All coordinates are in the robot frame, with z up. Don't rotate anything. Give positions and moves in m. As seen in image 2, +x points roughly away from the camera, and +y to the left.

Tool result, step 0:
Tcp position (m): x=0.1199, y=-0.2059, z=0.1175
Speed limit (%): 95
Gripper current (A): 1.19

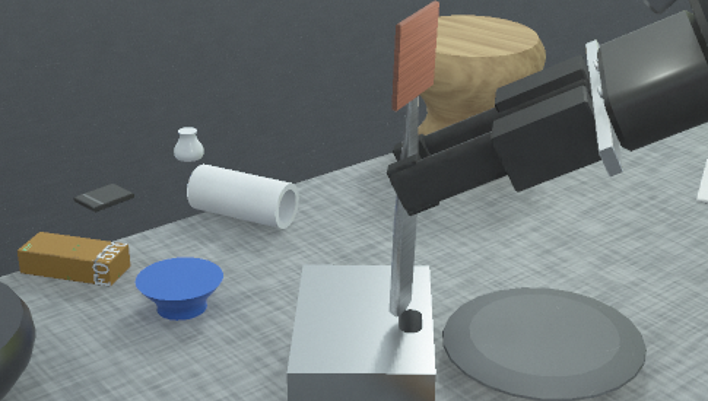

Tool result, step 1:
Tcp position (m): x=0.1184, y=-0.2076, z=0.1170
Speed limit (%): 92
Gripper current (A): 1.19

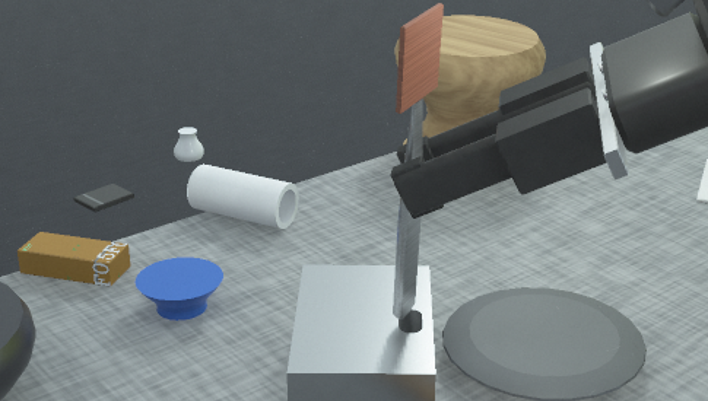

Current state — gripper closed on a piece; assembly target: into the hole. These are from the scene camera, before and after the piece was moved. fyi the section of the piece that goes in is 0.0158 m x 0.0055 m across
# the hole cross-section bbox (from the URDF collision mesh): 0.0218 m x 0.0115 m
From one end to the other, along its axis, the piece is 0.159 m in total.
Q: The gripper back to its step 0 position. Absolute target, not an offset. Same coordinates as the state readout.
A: x=0.1199, y=-0.2059, z=0.1175
